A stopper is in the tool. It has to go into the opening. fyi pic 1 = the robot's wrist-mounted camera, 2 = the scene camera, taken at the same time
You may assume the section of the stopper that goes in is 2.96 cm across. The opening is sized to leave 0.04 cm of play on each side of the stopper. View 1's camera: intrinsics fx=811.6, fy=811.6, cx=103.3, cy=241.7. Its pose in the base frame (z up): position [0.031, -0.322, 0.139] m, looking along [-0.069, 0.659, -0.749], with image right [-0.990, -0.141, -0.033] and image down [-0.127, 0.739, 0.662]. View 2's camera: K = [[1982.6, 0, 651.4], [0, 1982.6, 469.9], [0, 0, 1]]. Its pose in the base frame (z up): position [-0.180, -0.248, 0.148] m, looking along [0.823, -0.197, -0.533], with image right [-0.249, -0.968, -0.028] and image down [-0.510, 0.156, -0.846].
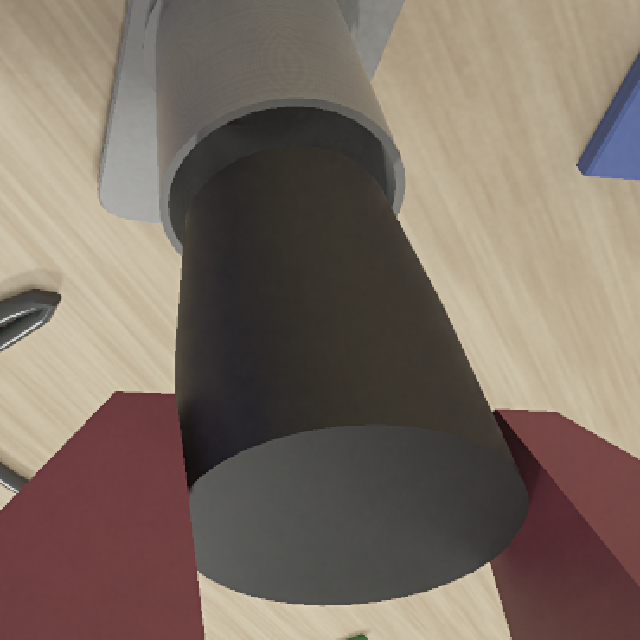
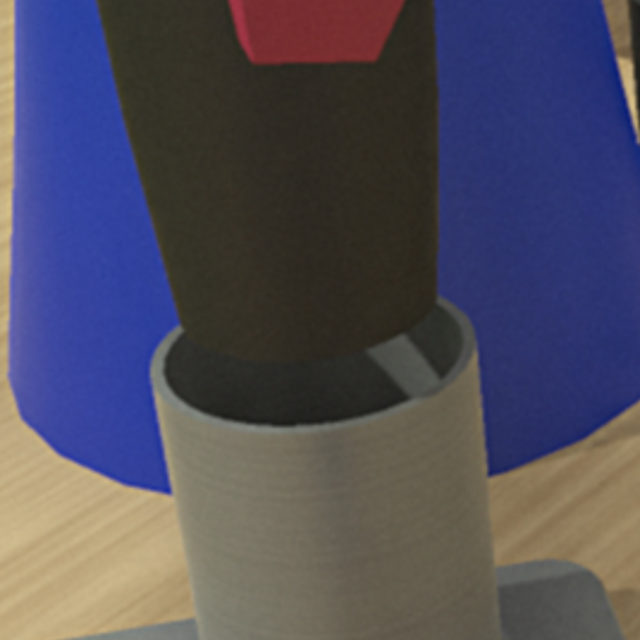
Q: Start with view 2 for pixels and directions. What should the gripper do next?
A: It's lined up and straight, so guide it straight in.
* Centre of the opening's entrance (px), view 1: [280, 202]
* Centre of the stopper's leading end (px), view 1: [284, 228]
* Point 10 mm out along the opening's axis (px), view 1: [290, 252]
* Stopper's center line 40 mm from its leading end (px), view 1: [340, 506]
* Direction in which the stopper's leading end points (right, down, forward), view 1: [0.03, -0.66, 0.75]
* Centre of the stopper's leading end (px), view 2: [309, 299]
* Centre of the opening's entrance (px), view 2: [314, 350]
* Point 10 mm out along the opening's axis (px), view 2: [302, 261]
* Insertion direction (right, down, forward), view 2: [0.03, 0.85, 0.53]
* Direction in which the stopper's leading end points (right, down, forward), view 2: [0.03, 0.85, 0.53]
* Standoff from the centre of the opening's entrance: 5.6 mm
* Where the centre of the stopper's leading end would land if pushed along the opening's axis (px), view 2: [315, 348]
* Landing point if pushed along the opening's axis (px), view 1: [278, 201]

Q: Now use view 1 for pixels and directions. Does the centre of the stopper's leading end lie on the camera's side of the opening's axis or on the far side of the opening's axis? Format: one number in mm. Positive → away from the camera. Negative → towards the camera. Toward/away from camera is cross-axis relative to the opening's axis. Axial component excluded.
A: -0.3
